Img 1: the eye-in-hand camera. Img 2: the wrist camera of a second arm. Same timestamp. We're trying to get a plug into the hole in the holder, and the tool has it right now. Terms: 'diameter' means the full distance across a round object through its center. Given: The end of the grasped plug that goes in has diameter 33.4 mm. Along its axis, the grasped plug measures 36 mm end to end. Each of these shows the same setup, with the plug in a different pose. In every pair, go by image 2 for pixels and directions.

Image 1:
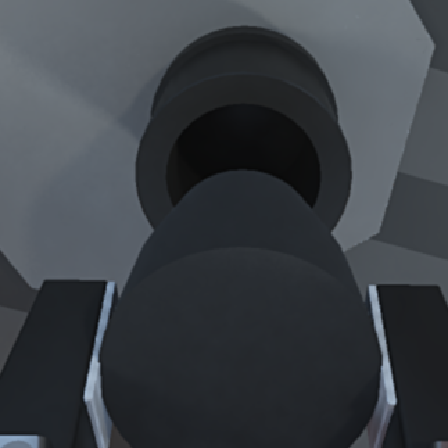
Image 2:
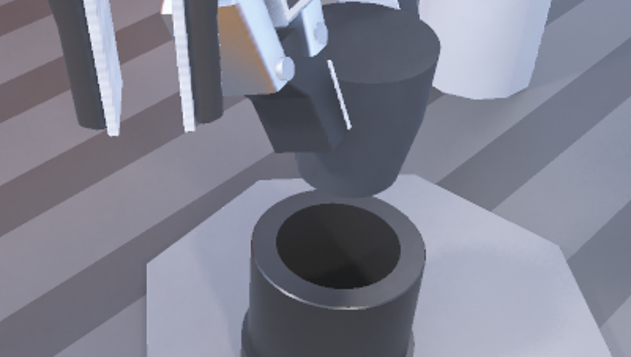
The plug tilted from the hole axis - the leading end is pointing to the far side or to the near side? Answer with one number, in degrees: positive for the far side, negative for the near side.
0

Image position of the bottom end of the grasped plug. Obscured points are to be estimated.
(347, 164)

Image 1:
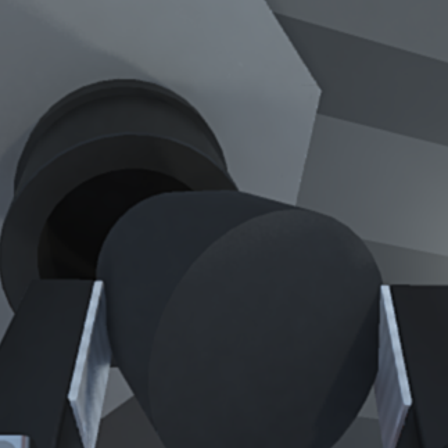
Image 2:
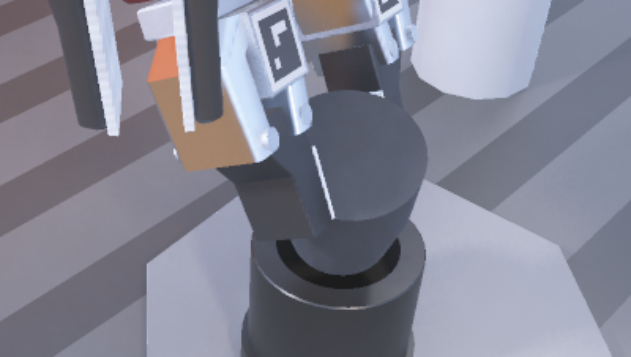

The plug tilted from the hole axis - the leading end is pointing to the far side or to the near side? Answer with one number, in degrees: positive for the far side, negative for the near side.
19

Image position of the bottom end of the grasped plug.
(340, 230)

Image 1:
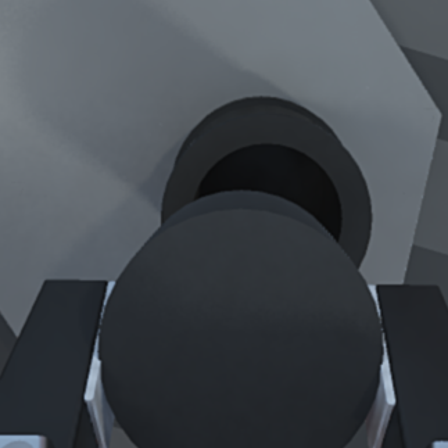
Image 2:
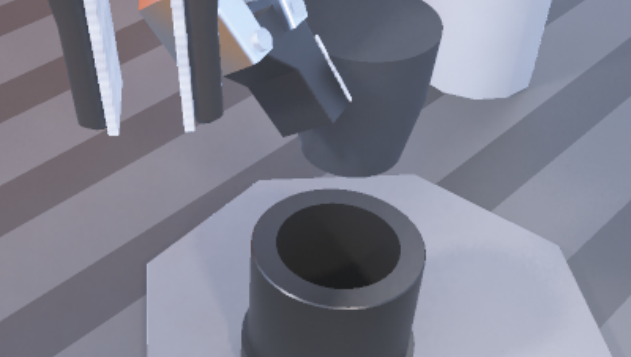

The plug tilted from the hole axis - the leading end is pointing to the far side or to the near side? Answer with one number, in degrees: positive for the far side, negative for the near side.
0

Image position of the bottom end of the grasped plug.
(350, 145)

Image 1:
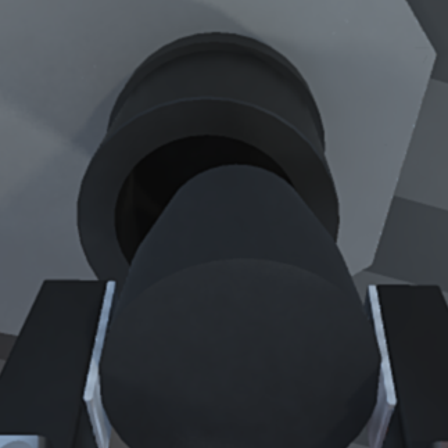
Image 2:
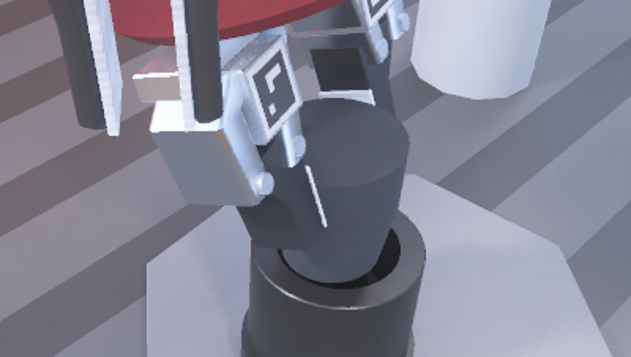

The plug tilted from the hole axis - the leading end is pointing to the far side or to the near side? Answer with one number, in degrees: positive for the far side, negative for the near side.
0

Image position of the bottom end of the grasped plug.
(330, 248)
